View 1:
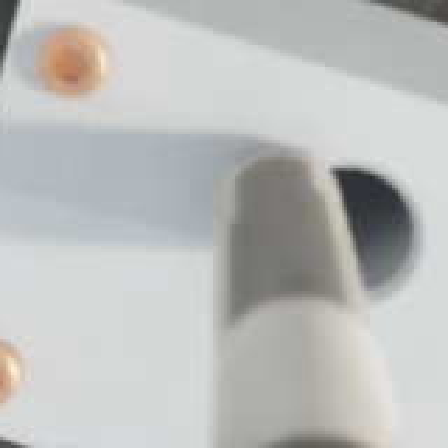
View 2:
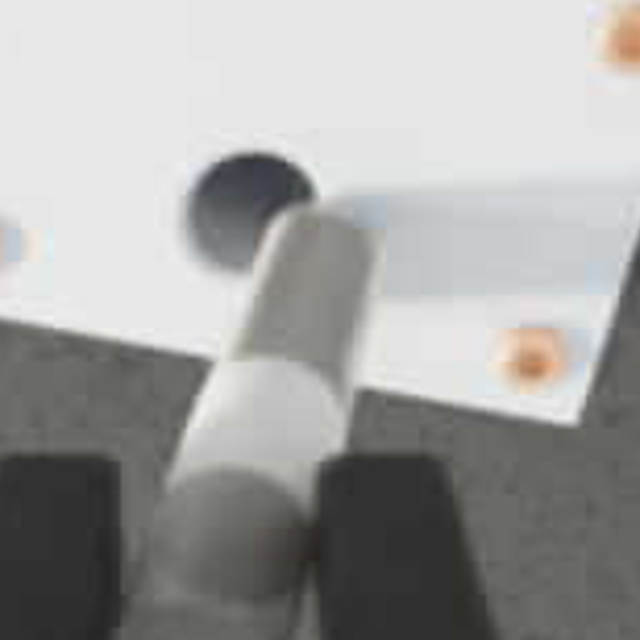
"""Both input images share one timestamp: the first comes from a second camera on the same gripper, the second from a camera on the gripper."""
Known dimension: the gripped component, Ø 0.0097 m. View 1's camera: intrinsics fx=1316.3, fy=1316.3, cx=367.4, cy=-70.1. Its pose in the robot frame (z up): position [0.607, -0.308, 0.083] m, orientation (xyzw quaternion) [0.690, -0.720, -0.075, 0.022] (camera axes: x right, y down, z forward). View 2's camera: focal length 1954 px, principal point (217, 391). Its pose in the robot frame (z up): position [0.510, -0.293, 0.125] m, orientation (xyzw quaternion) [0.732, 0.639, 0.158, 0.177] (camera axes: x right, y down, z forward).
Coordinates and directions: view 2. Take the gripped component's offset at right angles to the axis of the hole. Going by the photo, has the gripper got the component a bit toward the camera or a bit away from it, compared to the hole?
A bit away from the camera, 3 mm.
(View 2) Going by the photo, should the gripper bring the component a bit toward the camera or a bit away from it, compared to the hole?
A bit toward the camera, 3 mm.
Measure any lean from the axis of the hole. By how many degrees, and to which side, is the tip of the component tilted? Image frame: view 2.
10.3° to the right
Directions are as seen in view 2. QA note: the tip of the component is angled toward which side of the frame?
Right
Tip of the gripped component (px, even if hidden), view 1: (277, 200)
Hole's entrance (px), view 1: (345, 234)
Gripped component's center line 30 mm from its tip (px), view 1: (298, 391)
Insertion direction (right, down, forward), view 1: [0.07, -0.14, 0.99]
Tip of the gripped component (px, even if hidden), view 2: (326, 253)
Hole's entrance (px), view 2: (255, 218)
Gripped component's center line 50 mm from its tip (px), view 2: (212, 604)
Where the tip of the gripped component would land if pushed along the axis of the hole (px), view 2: (325, 248)
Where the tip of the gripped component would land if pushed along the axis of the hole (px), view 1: (278, 196)
